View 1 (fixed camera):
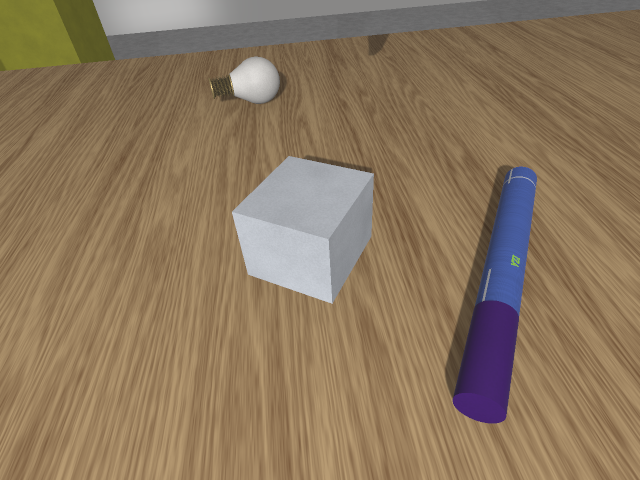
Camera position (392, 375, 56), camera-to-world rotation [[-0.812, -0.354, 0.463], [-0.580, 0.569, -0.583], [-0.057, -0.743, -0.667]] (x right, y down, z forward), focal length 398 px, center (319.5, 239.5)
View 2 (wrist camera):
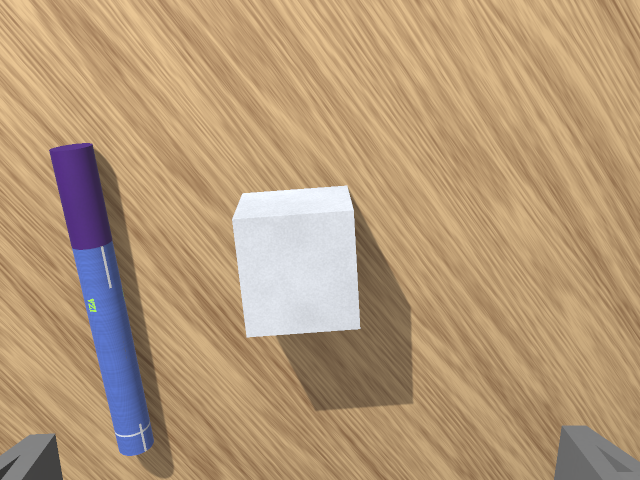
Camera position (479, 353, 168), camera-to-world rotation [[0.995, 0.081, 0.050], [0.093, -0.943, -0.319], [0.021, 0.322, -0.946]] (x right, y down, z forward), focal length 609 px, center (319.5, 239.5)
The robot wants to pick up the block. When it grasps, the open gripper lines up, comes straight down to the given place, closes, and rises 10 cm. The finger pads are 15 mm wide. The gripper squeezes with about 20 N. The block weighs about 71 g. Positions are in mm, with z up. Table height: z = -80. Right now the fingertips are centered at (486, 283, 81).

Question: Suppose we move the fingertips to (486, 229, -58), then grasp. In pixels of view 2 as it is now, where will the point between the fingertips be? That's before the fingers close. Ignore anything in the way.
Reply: (297, 347)

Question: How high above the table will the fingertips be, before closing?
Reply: 22 mm

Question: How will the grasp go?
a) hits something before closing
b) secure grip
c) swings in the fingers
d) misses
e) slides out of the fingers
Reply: d
